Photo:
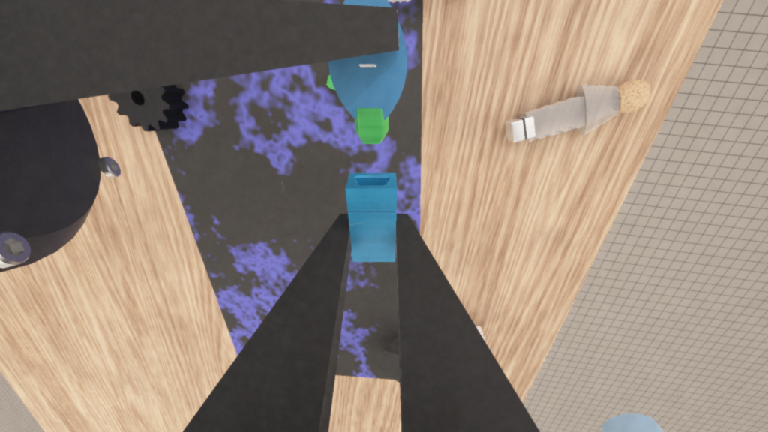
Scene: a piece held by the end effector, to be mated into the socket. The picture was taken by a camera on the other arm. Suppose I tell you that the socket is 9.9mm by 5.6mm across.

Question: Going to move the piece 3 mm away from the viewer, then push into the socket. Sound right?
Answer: Not yet. That move goes the wrong way. Shift the piece 3 mm toward the viewer. Then guide it straight in.
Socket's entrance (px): (372, 180)
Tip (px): (371, 142)
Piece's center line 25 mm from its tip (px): (367, 31)
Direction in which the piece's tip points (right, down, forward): [0.00, 0.84, 0.55]
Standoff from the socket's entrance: 10 mm
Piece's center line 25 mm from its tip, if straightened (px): (367, 31)
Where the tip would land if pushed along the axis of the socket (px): (372, 176)
